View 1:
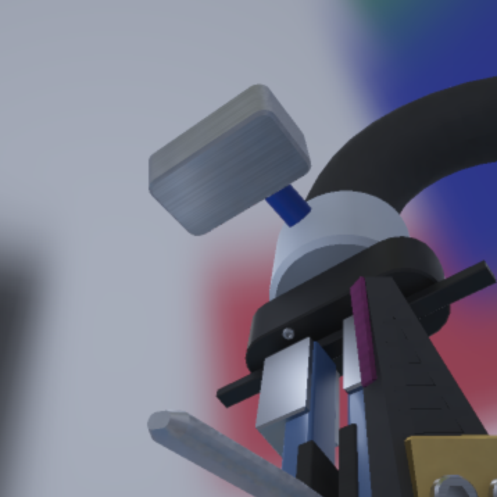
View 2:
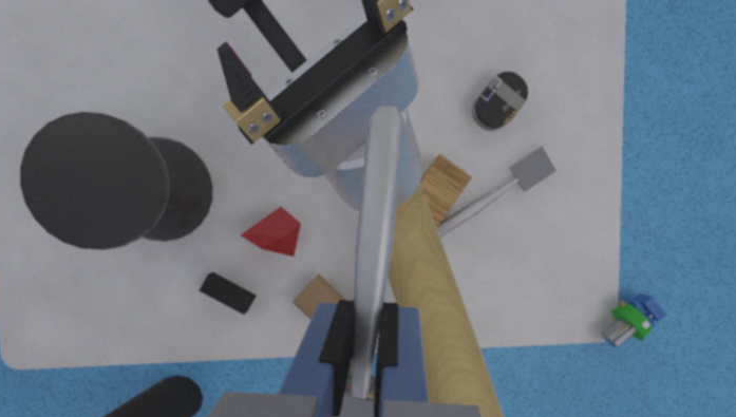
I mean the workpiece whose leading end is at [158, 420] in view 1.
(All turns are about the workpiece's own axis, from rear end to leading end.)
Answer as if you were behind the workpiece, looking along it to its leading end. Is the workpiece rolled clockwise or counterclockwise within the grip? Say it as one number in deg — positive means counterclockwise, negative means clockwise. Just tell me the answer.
18

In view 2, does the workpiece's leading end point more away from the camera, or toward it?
Away
